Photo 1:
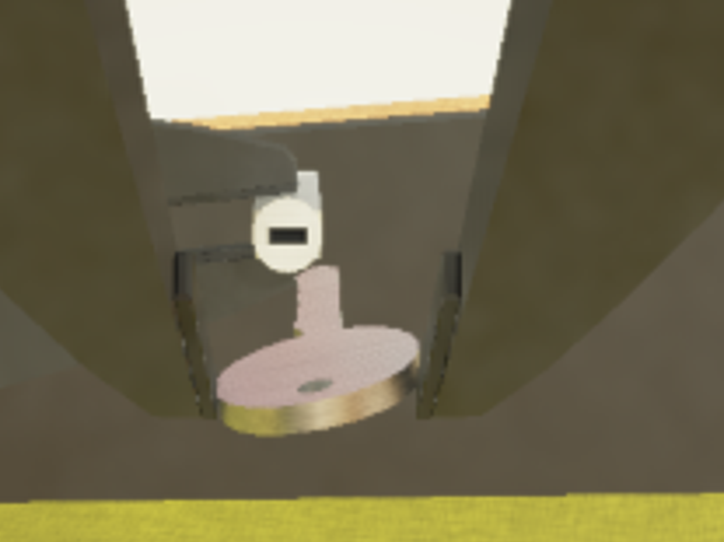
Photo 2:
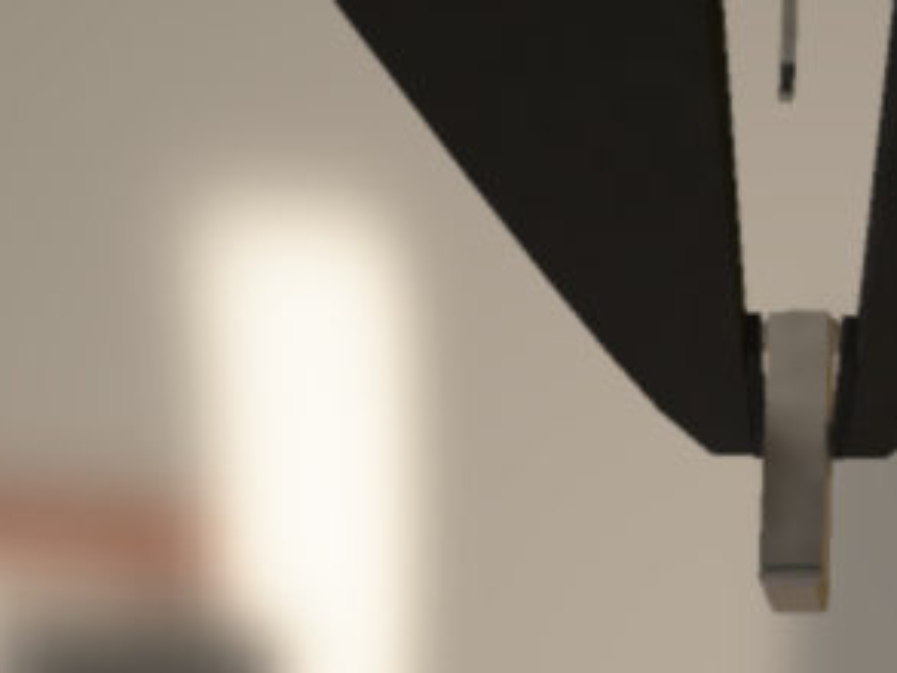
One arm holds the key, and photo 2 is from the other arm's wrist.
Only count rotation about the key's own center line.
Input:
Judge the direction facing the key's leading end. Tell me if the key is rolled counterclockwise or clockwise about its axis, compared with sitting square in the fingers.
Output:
clockwise
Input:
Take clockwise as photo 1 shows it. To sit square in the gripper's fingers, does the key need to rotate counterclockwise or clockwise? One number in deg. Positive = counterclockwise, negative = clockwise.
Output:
-11
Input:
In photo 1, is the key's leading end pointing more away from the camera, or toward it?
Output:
away
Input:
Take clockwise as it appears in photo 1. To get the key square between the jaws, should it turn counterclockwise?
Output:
no
